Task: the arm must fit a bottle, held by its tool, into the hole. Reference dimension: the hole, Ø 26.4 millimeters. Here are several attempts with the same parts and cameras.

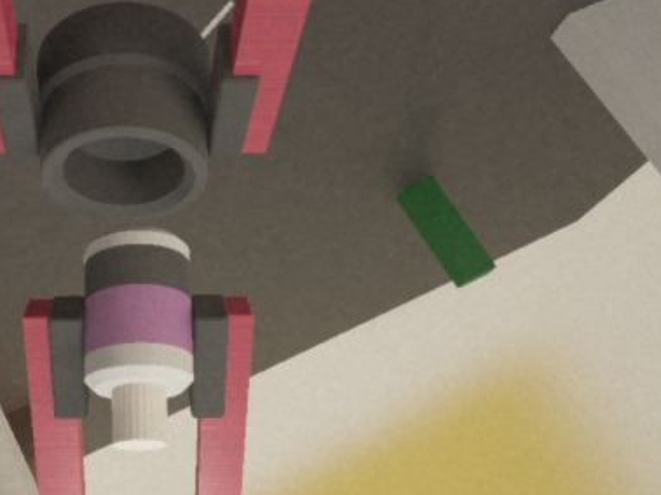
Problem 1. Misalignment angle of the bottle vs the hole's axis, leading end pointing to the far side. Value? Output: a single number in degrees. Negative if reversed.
-2.8
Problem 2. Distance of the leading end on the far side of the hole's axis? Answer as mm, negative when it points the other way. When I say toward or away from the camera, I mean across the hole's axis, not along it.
10.3
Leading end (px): (136, 246)
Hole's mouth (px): (123, 180)

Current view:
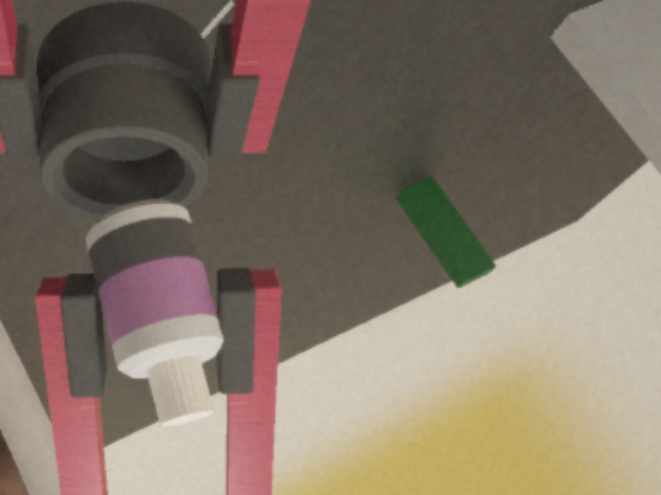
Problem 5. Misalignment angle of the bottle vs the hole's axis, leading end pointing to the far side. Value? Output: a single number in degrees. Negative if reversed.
-6.9
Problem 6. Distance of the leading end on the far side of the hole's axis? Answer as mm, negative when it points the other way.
5.9
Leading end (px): (135, 220)
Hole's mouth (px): (123, 180)

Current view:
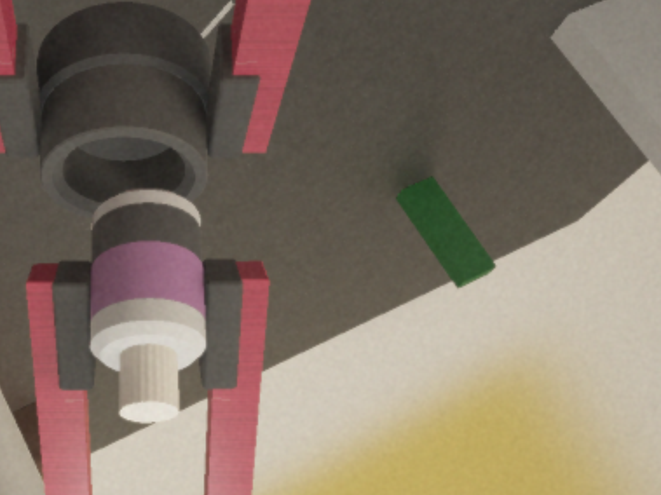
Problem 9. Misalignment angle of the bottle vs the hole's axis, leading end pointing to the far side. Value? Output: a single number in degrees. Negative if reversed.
4.4
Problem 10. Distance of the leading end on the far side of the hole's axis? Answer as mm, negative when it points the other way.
2.8
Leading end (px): (145, 215)
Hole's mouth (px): (123, 180)

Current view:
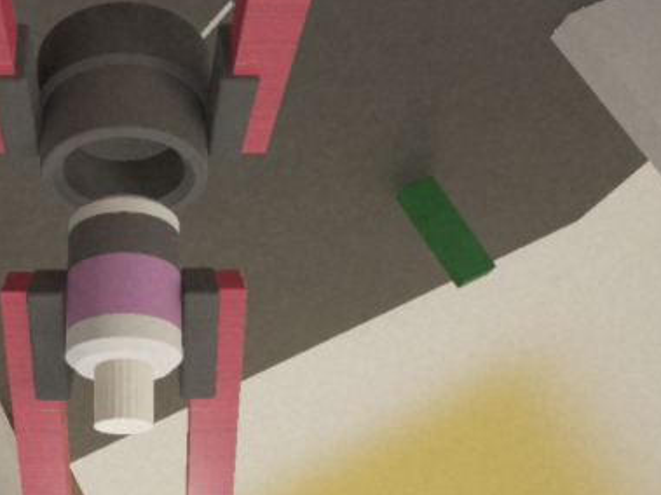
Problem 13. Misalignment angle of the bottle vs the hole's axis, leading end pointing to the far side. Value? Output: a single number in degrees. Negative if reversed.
0.0
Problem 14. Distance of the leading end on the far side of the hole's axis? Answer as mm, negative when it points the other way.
0.0
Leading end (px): (123, 219)
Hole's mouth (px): (123, 180)

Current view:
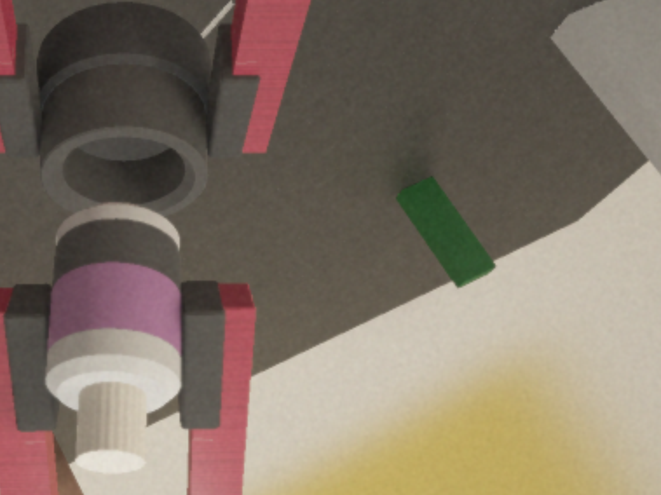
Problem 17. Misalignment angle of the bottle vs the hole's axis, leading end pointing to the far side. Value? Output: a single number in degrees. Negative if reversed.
6.6
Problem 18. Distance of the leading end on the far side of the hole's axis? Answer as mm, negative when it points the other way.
-14.4
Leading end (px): (118, 234)
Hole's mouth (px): (123, 180)

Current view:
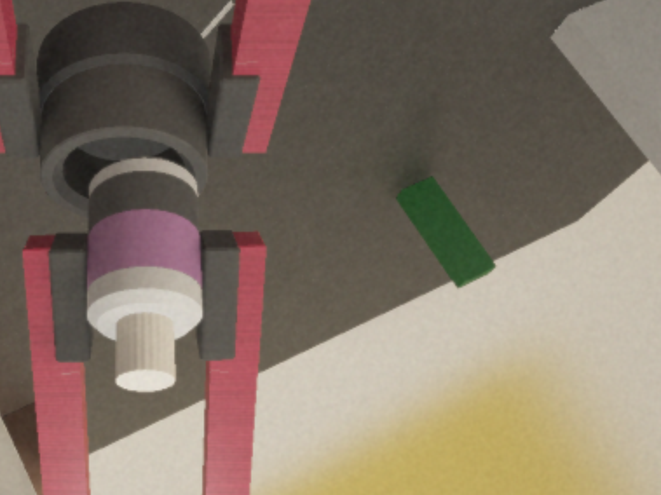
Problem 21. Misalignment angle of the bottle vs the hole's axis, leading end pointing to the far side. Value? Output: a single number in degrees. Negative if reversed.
2.9
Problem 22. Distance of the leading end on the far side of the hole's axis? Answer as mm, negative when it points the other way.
0.5
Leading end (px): (142, 184)
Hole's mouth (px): (123, 180)

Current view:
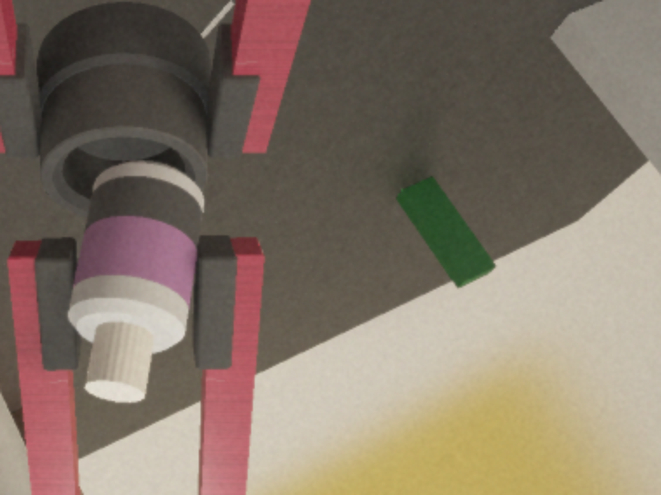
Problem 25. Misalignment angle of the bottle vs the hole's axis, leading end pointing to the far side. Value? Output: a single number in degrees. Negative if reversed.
1.5
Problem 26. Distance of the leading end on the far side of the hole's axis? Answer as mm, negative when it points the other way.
-3.2
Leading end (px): (149, 189)
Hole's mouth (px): (123, 180)

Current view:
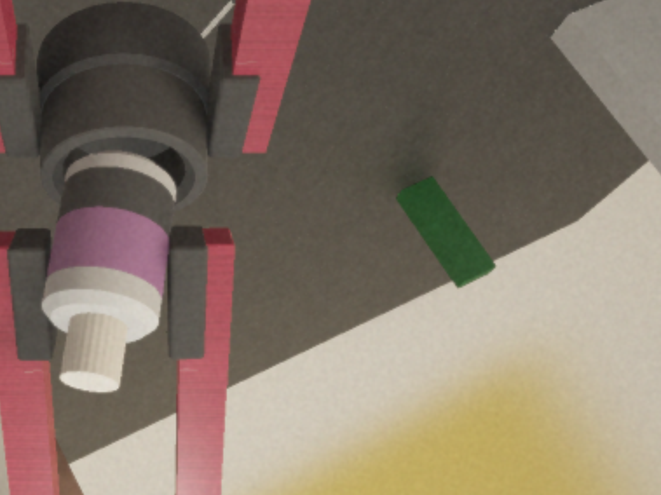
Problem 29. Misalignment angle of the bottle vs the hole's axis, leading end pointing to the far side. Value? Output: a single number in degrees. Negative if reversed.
0.0
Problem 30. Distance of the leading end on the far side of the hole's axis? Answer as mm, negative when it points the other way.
-3.6
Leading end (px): (121, 178)
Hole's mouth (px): (123, 180)
